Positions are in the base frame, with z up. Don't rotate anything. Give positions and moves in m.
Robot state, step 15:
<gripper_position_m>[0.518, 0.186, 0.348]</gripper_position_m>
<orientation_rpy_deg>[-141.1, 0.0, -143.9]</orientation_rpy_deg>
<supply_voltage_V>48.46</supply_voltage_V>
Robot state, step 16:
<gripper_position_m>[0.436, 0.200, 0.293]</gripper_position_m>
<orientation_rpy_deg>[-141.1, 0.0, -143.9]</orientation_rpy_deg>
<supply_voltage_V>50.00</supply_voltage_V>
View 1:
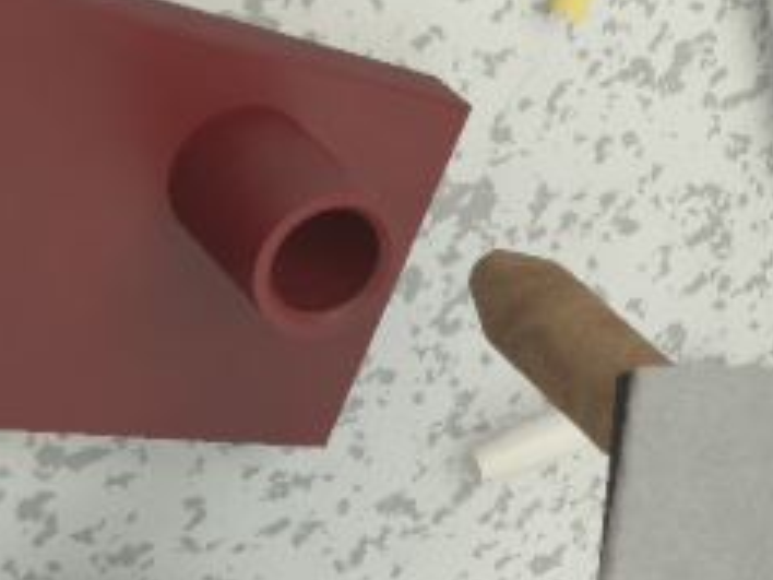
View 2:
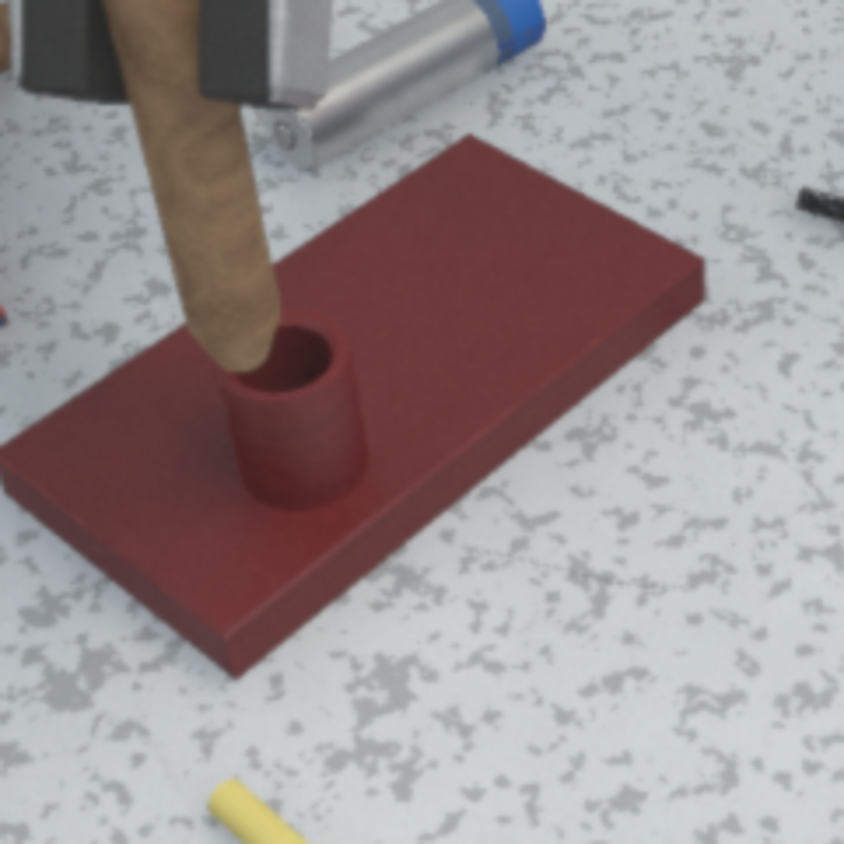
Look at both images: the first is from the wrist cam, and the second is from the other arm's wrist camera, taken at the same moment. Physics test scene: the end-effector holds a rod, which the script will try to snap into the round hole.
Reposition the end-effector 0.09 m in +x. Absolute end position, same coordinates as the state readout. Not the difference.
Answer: [0.526, 0.200, 0.293]
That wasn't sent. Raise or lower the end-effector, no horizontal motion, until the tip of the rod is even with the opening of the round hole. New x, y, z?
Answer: [0.436, 0.200, 0.282]
